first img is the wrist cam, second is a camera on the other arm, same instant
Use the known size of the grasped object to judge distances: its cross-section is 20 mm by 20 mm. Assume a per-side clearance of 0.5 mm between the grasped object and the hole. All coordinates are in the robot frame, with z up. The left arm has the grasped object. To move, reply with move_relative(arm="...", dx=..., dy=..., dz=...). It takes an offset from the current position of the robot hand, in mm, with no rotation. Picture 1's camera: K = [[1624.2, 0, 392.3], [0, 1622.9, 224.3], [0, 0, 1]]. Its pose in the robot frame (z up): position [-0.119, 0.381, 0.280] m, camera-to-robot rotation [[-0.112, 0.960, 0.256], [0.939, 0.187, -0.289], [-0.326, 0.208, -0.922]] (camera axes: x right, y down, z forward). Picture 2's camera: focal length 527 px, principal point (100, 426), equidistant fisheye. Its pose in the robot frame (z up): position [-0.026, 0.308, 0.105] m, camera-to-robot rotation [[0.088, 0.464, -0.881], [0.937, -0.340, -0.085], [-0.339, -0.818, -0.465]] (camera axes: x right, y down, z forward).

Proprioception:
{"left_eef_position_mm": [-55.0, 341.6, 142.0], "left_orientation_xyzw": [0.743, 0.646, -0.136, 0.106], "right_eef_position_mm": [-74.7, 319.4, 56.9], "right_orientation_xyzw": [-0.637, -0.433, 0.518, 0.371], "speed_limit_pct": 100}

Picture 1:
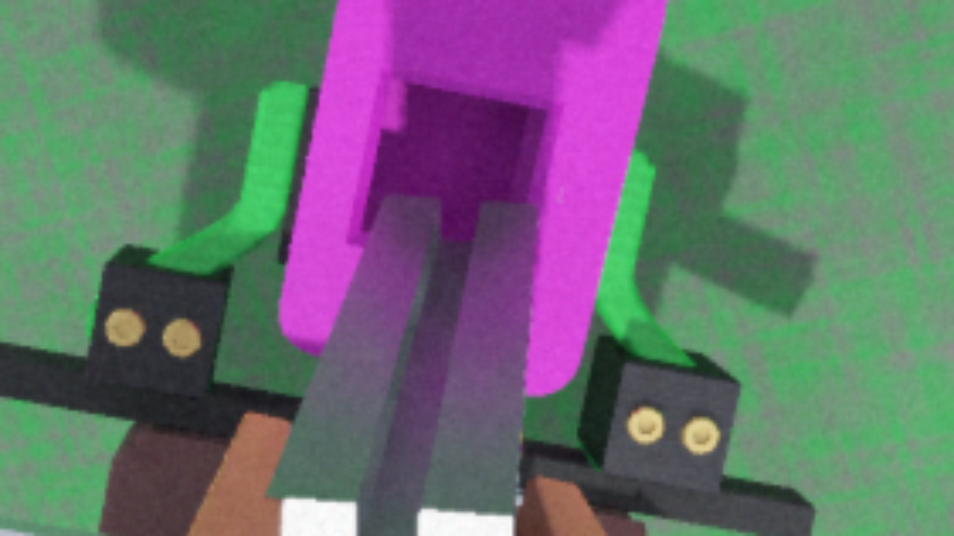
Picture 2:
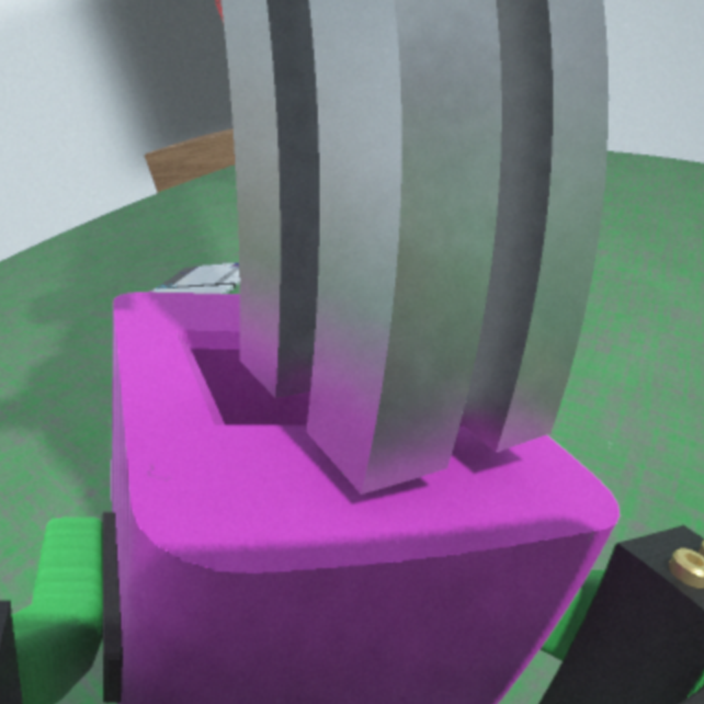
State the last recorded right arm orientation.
[-0.637, -0.433, 0.518, 0.371]
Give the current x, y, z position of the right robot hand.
[-74.7, 319.4, 56.9]
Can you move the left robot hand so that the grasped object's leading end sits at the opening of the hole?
move_relative(arm="left", dx=-12.4, dy=-2.8, dz=-2.2)
